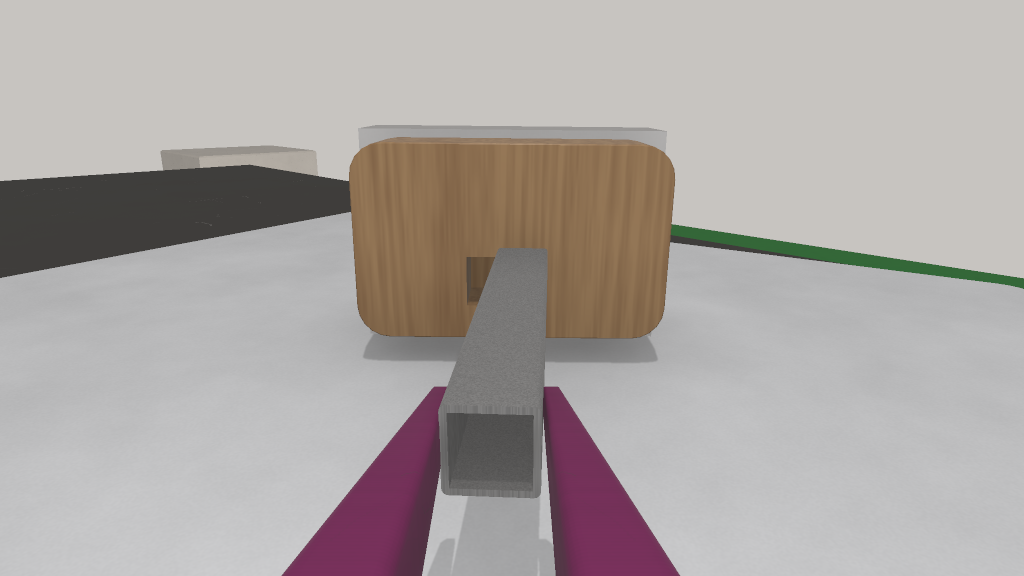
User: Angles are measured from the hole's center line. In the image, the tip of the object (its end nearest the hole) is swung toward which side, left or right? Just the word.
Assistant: right
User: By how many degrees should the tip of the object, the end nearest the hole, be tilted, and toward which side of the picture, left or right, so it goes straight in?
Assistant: 3.4° to the left
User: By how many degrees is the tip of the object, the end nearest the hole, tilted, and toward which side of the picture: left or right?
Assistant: 3.4° to the right
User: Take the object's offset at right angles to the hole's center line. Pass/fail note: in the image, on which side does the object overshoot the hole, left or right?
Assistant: Right
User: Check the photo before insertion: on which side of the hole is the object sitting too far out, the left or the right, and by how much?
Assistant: The right, 9.2 mm
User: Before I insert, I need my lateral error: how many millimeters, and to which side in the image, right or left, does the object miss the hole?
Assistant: 9.2 mm, right
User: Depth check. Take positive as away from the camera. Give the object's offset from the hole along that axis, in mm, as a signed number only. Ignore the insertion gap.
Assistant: -4.7
